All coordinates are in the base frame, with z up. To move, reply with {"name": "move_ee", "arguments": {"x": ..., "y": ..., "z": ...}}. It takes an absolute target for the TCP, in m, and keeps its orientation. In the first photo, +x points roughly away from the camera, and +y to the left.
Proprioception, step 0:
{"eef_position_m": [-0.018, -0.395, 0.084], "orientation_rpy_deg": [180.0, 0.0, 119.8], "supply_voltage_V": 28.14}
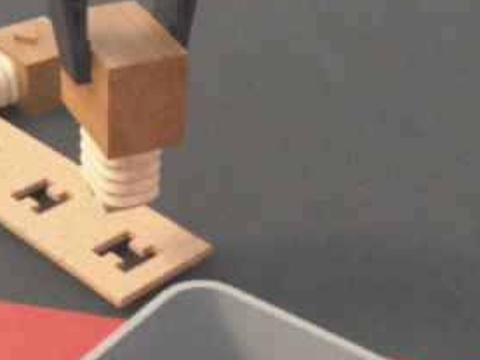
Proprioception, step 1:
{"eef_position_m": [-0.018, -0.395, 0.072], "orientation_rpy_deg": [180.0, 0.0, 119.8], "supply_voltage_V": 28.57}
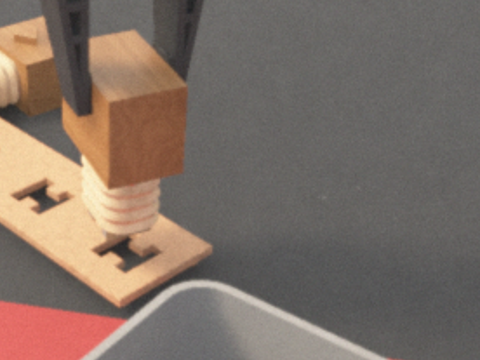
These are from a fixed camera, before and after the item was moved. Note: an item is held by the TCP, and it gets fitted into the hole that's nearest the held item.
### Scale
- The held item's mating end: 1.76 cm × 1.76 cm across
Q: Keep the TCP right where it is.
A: {"name": "move_ee", "arguments": {"x": -0.018, "y": -0.395, "z": 0.072}}
